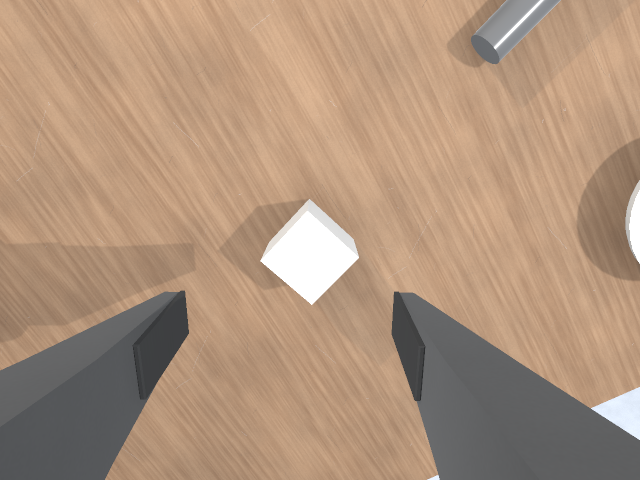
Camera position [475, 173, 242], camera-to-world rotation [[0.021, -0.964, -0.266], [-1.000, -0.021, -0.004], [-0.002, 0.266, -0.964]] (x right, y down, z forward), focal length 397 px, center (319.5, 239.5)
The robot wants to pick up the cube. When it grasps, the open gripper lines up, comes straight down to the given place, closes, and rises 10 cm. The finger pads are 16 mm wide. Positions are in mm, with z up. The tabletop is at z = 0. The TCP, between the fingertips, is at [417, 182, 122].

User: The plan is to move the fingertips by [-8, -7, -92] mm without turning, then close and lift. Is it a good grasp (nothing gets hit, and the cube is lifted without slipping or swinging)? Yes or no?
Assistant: Yes

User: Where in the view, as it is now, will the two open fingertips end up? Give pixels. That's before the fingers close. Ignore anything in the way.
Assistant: [254, 253] and [375, 254]

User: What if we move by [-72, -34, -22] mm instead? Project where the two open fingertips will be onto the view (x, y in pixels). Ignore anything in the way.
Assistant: [293, 443] and [450, 443]

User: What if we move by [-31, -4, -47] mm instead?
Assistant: [232, 329] and [378, 329]

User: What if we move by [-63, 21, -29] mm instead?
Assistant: [170, 412] and [323, 413]

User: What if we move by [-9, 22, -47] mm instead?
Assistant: [173, 284] and [324, 284]

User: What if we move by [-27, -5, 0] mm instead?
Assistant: [207, 382] and [401, 383]

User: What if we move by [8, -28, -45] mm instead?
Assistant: [283, 252] and [439, 252]

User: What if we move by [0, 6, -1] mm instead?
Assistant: [169, 310] and [373, 311]
